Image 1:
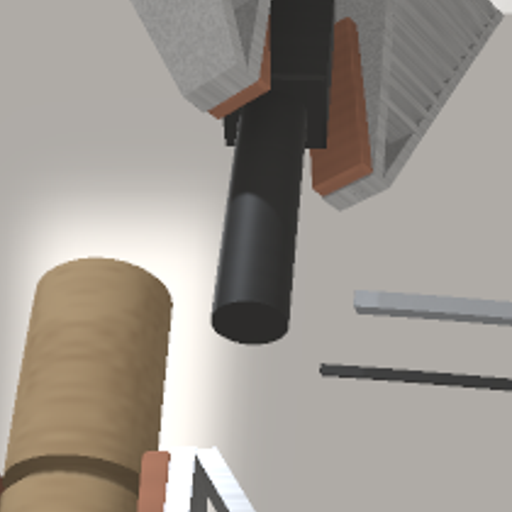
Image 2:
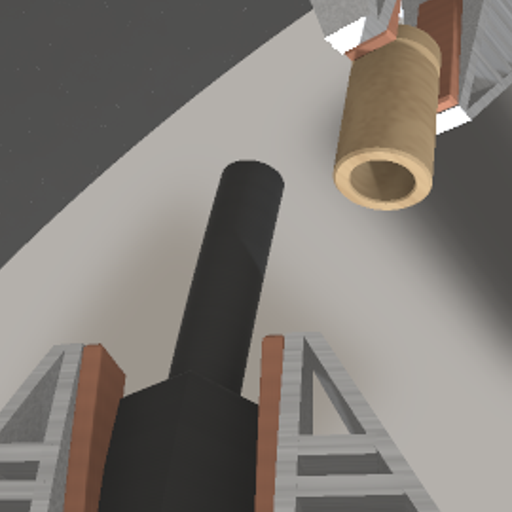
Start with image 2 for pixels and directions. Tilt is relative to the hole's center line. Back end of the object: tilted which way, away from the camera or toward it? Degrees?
Toward the camera, 2°

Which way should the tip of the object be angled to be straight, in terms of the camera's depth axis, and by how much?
Toward the camera, 2°

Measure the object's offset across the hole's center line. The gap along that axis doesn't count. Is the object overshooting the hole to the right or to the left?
left

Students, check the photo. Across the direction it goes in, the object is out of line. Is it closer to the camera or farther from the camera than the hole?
Closer

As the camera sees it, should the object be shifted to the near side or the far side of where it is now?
the far side
